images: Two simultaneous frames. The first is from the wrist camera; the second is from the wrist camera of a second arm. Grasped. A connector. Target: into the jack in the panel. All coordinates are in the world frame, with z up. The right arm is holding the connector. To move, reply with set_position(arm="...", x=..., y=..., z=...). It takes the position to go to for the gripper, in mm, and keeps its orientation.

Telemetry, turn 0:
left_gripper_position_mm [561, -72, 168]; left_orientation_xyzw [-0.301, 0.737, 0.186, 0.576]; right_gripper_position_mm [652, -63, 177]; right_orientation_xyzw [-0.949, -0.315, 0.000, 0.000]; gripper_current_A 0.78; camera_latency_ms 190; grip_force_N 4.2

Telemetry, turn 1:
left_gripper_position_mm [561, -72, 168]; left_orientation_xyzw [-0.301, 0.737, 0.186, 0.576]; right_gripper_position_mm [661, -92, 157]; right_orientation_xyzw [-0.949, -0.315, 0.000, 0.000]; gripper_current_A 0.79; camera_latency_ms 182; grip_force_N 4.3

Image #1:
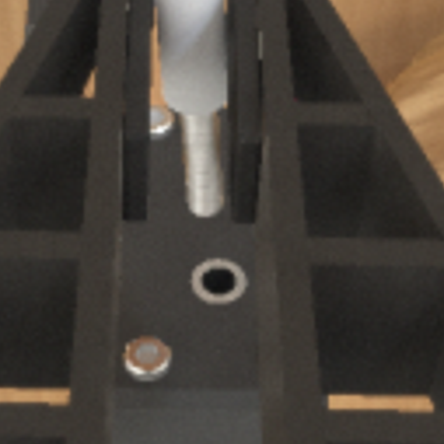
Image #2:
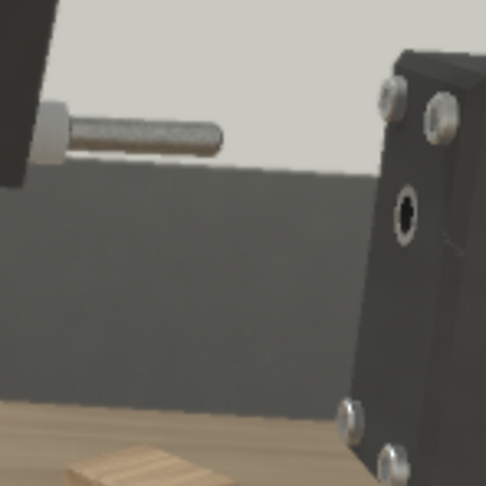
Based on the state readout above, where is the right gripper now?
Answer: [661, -92, 157]
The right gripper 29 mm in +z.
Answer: set_position(arm="right", x=661, y=-92, z=186)
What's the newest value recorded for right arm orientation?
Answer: [-0.949, -0.315, 0.000, 0.000]
